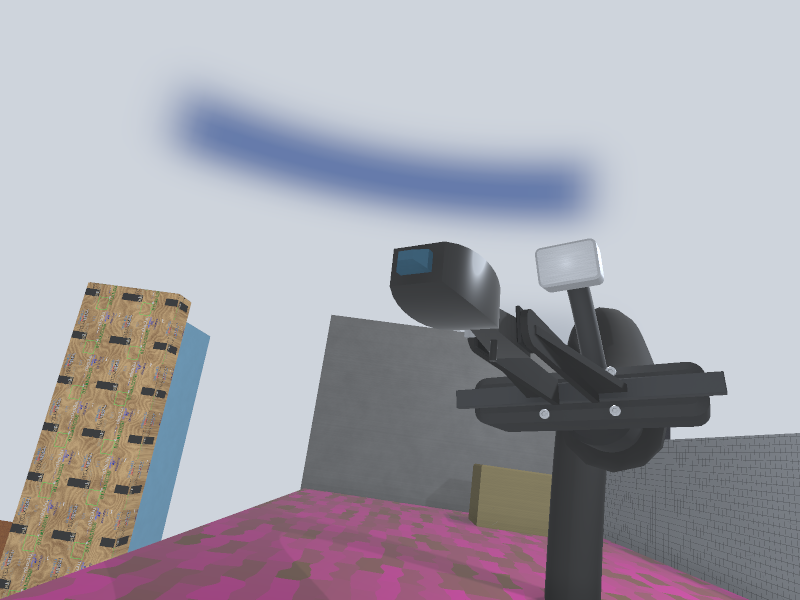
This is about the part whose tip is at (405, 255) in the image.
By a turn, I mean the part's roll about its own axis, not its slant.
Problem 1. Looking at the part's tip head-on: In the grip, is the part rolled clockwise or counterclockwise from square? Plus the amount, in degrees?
5° clockwise
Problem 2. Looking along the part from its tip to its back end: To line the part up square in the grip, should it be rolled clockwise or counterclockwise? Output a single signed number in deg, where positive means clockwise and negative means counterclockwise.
-5
